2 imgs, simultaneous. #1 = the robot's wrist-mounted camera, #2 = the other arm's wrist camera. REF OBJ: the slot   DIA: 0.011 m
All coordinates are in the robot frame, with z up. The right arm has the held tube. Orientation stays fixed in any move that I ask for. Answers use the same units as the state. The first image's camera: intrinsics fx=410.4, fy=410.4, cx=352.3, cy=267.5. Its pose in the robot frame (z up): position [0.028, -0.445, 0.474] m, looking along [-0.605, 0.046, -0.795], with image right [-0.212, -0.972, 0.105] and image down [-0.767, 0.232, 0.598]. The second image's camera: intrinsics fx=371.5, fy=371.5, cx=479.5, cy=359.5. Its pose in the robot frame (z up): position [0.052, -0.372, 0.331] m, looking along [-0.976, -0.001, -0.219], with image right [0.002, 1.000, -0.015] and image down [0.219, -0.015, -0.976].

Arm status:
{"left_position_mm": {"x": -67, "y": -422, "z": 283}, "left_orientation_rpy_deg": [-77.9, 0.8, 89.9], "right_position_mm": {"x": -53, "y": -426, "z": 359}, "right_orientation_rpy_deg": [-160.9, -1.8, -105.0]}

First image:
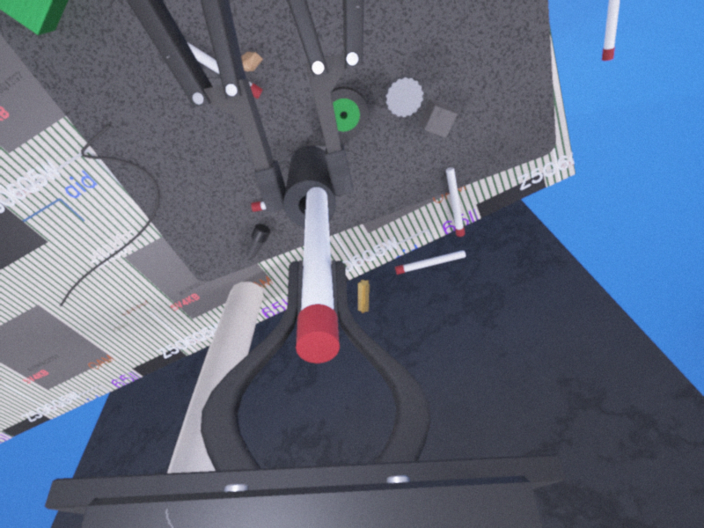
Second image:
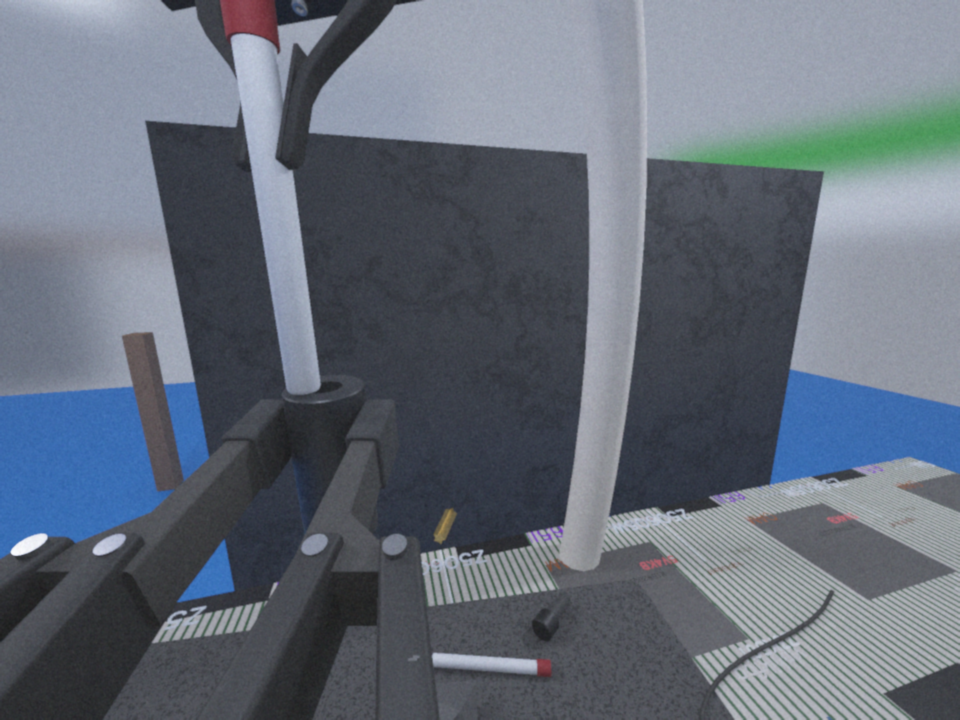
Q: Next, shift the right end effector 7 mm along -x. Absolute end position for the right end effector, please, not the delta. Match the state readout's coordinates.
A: {"x": -60, "y": -426, "z": 359}
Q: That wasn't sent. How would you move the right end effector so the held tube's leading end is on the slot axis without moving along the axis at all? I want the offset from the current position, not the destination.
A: {"x": -4, "y": 5, "z": 0}
